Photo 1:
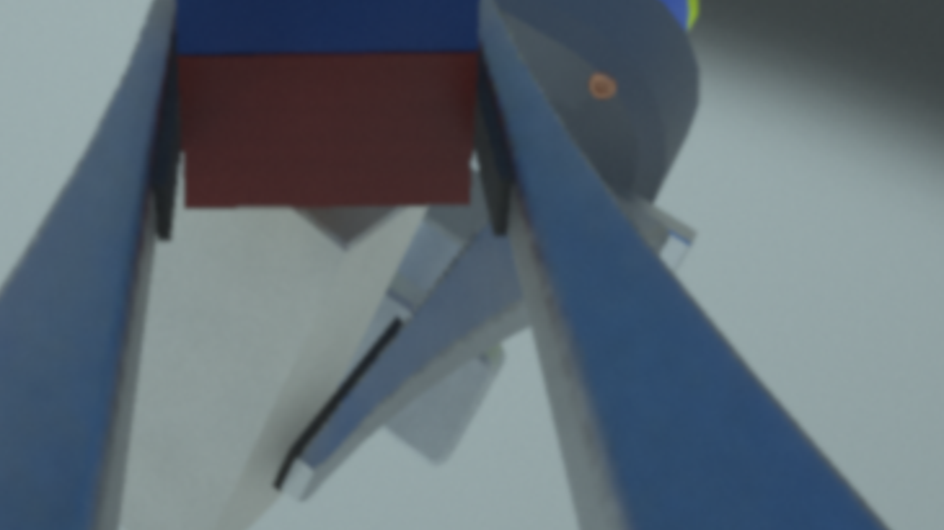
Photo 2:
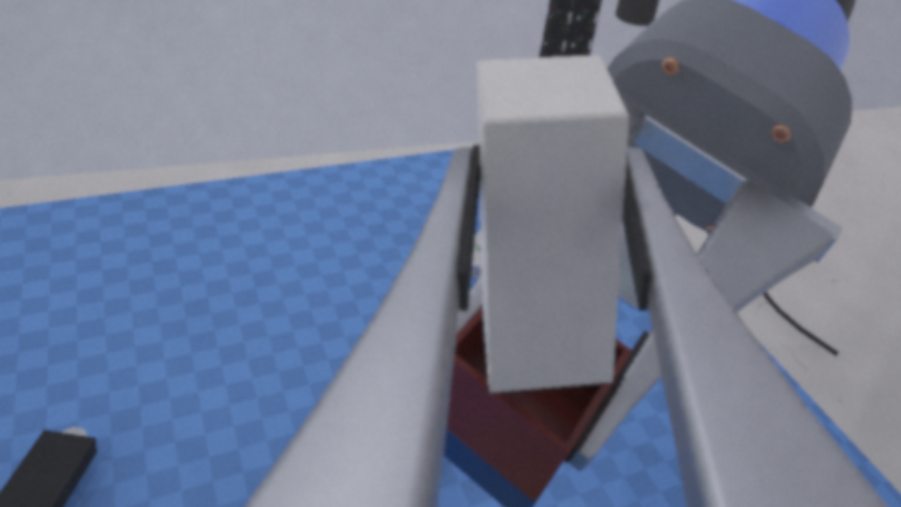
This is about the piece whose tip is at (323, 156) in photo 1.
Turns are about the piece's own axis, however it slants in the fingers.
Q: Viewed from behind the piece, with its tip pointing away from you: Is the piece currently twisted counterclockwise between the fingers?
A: Yes

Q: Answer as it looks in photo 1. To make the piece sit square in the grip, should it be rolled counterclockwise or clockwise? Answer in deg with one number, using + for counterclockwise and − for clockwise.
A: 6.1

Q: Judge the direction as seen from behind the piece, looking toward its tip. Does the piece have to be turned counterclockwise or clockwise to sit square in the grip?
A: Clockwise

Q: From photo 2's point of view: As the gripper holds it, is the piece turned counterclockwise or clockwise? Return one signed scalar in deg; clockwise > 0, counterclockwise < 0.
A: -6.1
